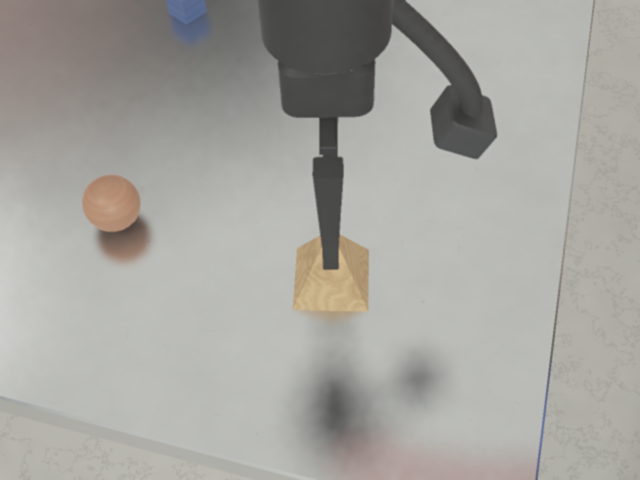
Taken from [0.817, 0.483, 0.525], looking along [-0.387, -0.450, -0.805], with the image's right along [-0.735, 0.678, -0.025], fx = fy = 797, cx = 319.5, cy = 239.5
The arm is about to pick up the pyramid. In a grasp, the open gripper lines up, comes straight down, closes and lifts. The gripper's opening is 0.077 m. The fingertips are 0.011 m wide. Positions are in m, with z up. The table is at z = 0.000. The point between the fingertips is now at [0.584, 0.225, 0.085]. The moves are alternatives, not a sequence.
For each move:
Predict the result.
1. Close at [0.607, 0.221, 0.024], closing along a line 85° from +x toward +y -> It slips out as the fingers close.
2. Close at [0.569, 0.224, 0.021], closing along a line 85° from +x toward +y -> It slips out as the fingers close.
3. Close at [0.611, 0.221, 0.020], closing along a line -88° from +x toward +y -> It slips out of the fingers as they lift.
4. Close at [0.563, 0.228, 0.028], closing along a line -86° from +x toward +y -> It slips out as the fingers close.
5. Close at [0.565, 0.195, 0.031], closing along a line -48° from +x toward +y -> The fingers miss it, and close on air.
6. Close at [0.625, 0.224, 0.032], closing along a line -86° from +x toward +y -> The fingers miss it, and close on air.
